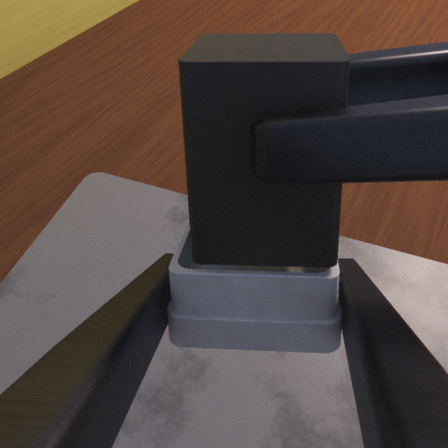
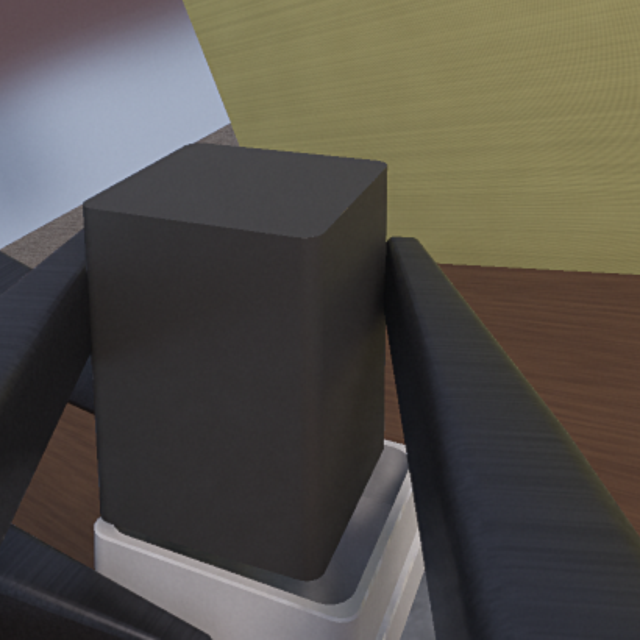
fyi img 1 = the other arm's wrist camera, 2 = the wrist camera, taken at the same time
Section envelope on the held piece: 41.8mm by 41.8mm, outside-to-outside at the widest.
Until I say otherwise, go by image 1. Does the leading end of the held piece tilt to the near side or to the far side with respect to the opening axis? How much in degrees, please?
far side, 2.3°
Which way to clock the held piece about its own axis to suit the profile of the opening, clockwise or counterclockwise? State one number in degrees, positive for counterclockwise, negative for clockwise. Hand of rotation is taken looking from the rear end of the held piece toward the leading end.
-0.6
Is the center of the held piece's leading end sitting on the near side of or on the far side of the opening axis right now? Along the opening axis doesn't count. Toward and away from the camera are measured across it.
near side
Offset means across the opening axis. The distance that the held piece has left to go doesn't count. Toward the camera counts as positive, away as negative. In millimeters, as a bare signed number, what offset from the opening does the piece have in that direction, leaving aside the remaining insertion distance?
3.0
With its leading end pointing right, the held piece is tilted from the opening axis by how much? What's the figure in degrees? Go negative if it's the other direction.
0.0
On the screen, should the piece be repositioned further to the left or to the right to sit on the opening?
It should be repositioned further to the left.
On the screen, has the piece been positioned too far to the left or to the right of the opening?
It has been positioned too far to the right.
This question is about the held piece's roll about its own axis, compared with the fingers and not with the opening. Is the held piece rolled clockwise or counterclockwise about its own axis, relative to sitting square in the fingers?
clockwise
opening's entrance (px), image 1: [257, 232]
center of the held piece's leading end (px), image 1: [266, 228]
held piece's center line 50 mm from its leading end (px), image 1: [265, 73]
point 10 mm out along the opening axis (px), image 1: [257, 204]
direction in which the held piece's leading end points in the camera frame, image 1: [0.02, 0.92, 0.39]
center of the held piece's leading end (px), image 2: [249, 477]
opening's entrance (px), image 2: [269, 487]
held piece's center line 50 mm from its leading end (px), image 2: [244, 224]
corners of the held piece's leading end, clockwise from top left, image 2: [199, 398], [387, 440], [318, 586], [93, 518]
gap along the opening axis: 3.3 mm
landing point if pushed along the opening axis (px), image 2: [249, 492]
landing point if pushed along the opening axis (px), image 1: [266, 237]
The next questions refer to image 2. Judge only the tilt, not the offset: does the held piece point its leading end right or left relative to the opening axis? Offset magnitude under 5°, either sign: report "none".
none
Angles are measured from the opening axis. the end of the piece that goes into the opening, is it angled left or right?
right
